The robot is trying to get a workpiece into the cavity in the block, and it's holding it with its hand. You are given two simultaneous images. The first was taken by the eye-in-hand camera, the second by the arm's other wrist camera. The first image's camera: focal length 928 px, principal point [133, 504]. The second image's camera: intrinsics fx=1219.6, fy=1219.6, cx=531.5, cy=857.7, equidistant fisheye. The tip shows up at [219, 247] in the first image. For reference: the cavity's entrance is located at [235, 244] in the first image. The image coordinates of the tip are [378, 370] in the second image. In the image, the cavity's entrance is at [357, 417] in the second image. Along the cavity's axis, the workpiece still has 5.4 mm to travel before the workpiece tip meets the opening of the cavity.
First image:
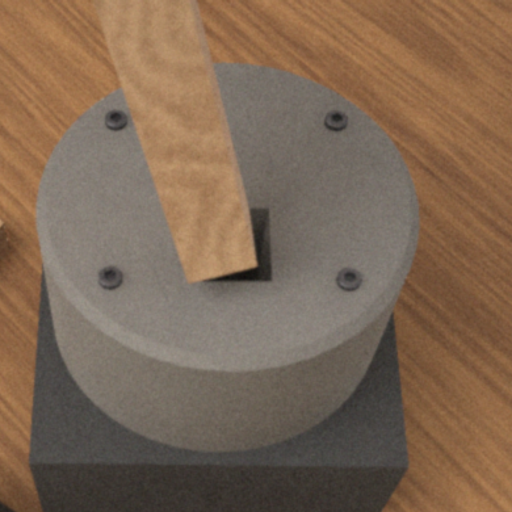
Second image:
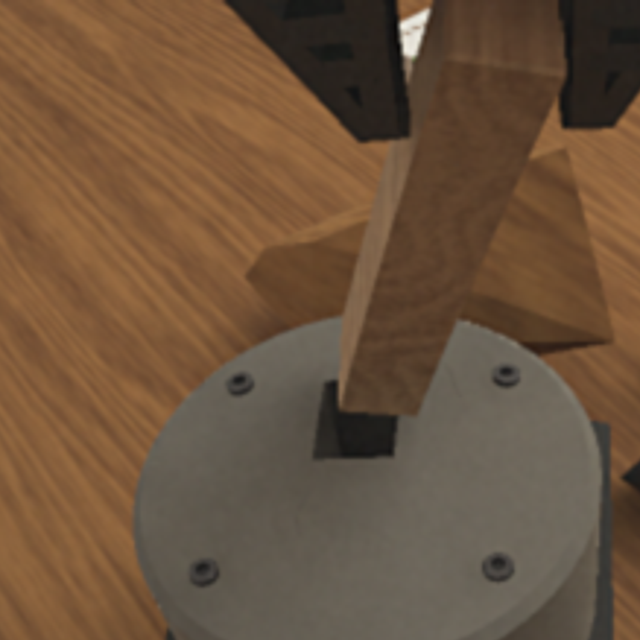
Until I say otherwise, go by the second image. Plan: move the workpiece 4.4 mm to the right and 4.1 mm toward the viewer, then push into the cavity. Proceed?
No. That move goes the wrong way. Swing the workpiece's top 13° to the left and 17° away from the viewer, pivoting on its tip. Twist it 4° clockwise, as seen from its top. Shift the workpiece 4.4 mm to the left and 4.1 mm toward the viewer. Then guide it straight in.
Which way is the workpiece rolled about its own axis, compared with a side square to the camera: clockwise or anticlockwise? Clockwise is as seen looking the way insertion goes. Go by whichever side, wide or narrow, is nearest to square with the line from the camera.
anticlockwise
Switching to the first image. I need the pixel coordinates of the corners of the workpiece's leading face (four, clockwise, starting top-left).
[187, 229], [246, 213], [254, 267], [192, 283]
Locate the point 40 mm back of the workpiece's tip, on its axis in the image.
[155, 25]
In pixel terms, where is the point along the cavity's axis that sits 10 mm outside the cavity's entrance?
[240, 206]
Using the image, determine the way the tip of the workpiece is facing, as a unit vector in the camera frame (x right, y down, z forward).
[0.30, 0.56, 0.77]
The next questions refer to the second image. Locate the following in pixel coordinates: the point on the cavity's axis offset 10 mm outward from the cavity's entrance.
[348, 374]
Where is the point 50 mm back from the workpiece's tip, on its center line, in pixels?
[446, 170]
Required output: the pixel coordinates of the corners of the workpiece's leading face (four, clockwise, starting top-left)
[344, 327], [413, 332], [412, 414], [341, 409]
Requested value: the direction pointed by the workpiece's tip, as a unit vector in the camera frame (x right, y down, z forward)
[-0.27, 0.11, 0.96]
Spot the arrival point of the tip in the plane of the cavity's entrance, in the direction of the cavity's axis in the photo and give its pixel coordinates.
[382, 393]
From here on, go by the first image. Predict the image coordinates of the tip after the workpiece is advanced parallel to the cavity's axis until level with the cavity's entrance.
[217, 266]
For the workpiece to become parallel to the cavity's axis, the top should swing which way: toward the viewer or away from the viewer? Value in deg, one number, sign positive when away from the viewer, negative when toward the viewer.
-11
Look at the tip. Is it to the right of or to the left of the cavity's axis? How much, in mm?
left, 2.7 mm
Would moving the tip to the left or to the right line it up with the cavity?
right
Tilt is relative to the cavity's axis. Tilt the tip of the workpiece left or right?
Left
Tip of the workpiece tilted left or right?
Right
